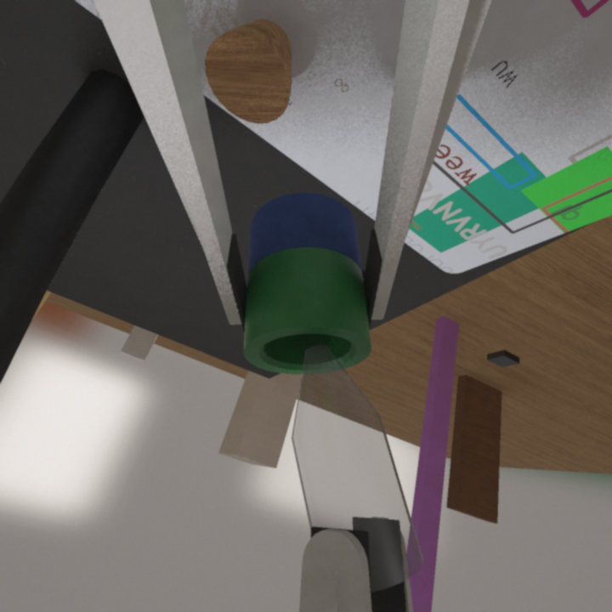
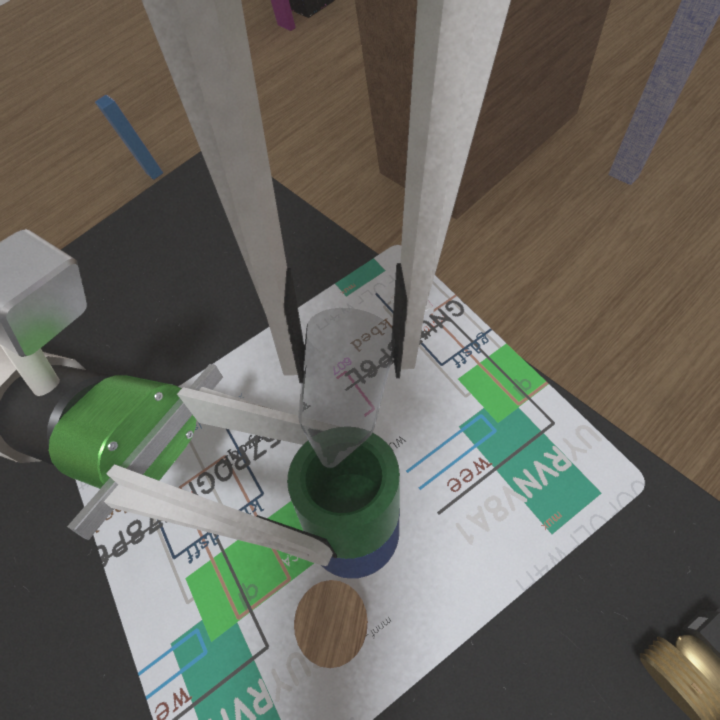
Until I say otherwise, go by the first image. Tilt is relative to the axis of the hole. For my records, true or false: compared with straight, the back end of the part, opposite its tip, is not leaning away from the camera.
False

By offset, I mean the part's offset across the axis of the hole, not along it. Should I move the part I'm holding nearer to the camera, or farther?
I should move it farther.

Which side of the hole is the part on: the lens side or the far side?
the lens side

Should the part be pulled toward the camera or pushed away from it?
pushed

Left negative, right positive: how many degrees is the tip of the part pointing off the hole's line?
-11°

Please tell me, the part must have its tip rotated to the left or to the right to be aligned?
To the right.

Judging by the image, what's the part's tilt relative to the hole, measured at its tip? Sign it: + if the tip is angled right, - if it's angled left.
-11°

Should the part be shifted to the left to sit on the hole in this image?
Yes

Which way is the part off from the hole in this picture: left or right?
right
